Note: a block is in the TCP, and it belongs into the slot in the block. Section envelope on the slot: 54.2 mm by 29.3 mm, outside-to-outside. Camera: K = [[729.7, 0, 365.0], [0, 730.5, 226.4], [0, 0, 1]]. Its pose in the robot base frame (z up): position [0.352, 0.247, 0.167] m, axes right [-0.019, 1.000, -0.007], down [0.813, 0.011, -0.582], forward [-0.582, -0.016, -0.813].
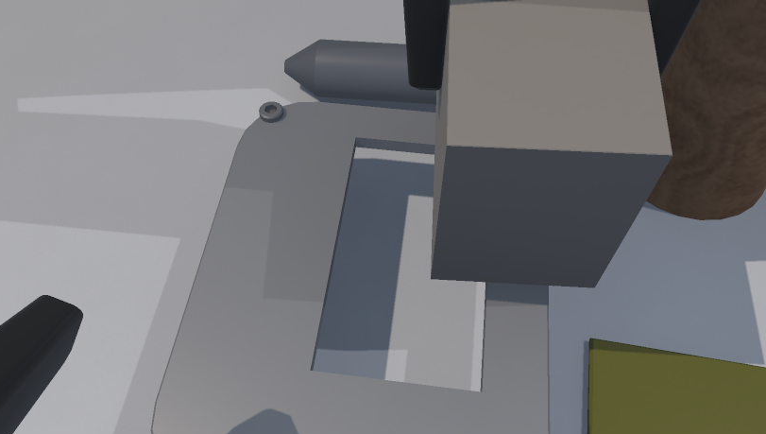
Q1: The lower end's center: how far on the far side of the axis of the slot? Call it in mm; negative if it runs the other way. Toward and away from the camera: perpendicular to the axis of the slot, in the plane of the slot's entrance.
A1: +18
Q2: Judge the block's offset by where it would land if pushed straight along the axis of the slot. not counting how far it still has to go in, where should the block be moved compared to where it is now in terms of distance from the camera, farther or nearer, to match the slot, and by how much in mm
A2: nearer, 18 mm
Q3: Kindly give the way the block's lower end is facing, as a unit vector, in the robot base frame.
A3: [-0.11, 0.02, -0.99]
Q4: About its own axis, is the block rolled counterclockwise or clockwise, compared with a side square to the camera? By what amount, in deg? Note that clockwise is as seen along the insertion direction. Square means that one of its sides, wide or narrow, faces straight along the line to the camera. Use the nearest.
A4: Counterclockwise, 12.7°
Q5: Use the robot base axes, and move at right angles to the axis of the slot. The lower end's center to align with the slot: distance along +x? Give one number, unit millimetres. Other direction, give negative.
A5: +15
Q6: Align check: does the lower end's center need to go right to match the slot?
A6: No
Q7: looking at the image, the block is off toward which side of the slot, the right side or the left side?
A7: the right side
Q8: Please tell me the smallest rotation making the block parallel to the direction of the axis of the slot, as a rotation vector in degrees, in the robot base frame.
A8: [-1, -6, 0]
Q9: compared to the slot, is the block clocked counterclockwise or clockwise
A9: counterclockwise
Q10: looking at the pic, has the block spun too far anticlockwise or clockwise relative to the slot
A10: anticlockwise
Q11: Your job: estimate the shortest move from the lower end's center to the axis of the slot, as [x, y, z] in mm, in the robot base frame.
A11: [14.9, -18.5, 0.0]
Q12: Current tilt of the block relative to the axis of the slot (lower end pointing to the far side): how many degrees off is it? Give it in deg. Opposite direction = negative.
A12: +6.3
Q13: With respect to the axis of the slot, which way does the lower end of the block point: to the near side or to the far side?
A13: Far side
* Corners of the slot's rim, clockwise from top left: (355, 137), (493, 150), (482, 392), (310, 370)
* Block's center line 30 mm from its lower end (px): (536, 47)
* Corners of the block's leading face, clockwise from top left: (437, 50), (573, 55), (594, 288), (430, 279)
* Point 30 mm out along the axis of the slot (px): (419, 142)
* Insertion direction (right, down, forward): [0.01, 0.58, 0.81]
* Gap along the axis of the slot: 10 mm
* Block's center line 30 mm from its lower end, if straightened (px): (537, 32)
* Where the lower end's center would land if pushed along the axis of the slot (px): (501, 188)
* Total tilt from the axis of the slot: 6.3°
